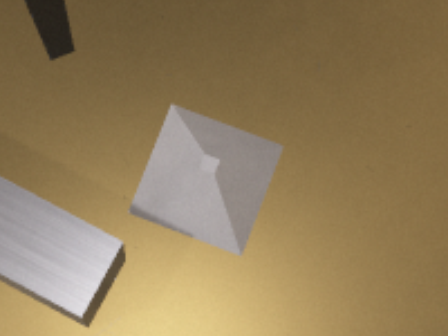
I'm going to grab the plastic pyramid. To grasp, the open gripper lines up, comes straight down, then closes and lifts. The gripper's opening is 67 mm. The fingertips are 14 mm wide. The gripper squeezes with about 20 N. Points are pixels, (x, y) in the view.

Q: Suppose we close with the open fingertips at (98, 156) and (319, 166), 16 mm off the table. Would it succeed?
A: No
